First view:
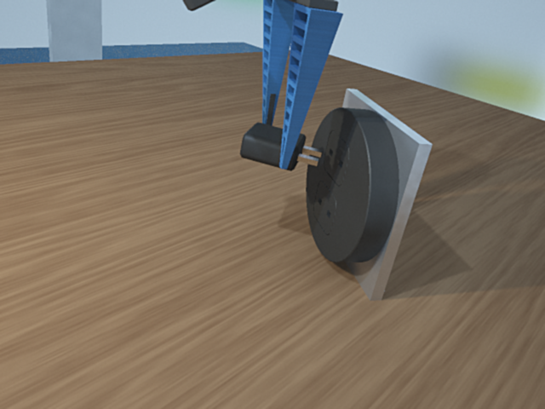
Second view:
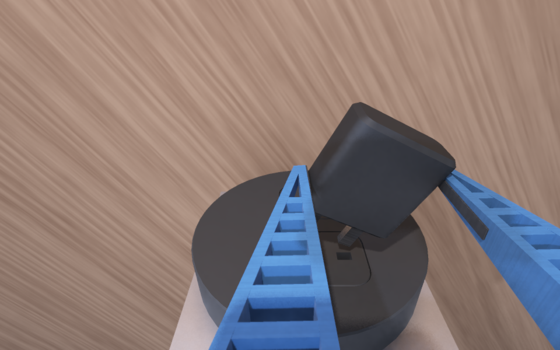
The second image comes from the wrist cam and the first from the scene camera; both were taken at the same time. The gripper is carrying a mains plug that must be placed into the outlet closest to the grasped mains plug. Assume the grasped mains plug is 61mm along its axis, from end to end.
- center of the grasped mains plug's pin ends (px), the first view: (320, 158)
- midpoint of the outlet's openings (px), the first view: (335, 157)
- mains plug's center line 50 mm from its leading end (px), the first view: (260, 142)
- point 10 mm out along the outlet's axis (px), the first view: (324, 157)
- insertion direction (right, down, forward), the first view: [0.96, 0.01, 0.29]
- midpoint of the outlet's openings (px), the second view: (321, 256)
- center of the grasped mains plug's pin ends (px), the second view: (323, 235)
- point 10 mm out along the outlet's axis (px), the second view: (322, 241)
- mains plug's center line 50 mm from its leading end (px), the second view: (389, 153)
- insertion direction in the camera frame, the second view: [0.03, 0.86, 0.52]
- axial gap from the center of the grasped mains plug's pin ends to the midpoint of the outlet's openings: 13 mm
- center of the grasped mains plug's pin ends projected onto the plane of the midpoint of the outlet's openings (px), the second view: (321, 254)
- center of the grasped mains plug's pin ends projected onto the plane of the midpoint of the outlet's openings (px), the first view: (335, 158)
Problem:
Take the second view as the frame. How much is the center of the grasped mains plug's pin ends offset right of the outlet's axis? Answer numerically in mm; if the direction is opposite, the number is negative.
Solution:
0
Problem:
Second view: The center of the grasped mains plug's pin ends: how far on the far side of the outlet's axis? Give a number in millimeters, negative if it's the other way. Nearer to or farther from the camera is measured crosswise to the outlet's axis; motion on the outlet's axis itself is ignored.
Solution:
1
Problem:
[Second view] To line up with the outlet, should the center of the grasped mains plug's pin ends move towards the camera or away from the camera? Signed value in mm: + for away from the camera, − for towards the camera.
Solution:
-1
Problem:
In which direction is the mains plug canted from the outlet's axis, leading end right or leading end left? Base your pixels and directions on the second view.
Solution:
left
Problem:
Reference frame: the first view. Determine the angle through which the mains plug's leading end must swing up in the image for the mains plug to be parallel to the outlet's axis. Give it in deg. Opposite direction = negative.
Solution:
12.4
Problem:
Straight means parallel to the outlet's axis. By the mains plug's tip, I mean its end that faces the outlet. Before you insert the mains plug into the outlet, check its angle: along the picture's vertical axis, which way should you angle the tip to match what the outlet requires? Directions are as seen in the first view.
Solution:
Up
